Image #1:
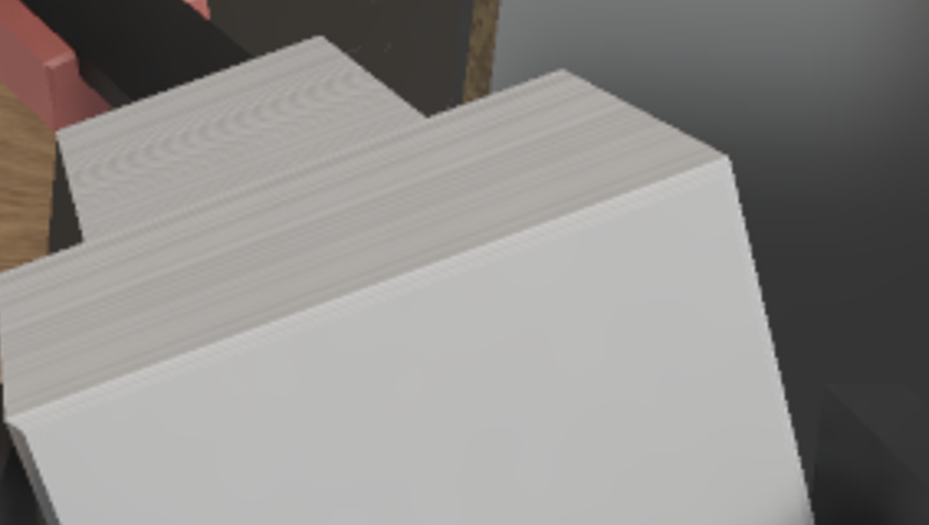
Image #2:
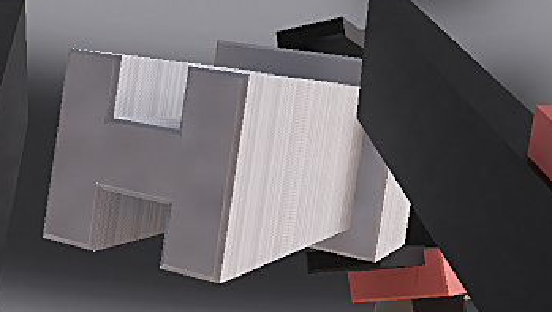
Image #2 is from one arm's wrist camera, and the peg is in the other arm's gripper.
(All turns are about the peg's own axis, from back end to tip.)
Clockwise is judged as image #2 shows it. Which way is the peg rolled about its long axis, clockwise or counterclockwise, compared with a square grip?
Clockwise
